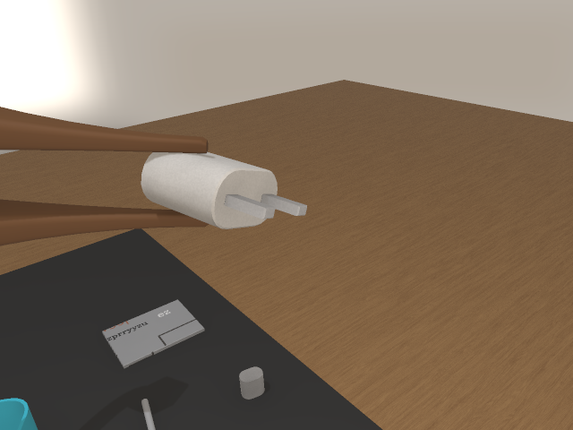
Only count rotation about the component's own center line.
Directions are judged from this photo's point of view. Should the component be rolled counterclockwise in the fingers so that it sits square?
yes
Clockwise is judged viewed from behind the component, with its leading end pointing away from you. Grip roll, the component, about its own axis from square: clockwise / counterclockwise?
counterclockwise
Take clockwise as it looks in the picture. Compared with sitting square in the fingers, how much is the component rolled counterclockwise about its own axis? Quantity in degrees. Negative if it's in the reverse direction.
-18
